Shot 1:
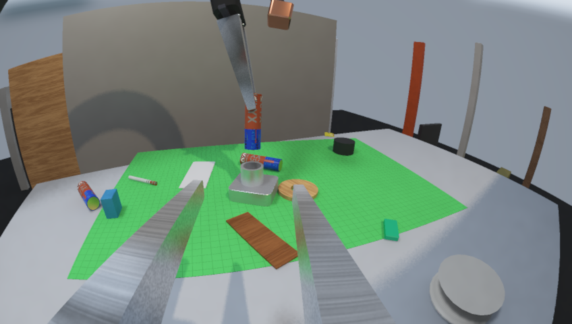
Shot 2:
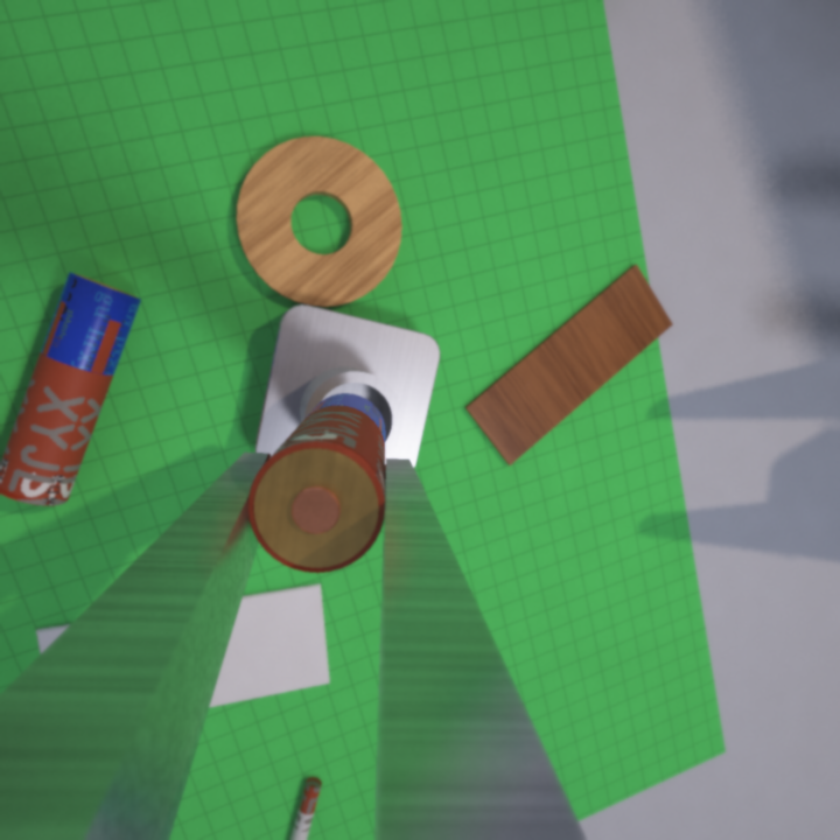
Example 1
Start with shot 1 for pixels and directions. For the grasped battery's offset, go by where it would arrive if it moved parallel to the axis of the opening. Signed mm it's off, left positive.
-0.9 mm
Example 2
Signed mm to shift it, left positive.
0.9 mm
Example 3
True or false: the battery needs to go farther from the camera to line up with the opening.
False
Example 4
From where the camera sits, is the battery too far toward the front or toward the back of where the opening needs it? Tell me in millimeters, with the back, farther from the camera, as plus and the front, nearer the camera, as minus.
+5.4 mm
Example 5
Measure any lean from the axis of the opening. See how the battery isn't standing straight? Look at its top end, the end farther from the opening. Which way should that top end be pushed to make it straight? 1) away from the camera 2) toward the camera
2
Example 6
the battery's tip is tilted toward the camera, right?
yes
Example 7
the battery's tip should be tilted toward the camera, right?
no
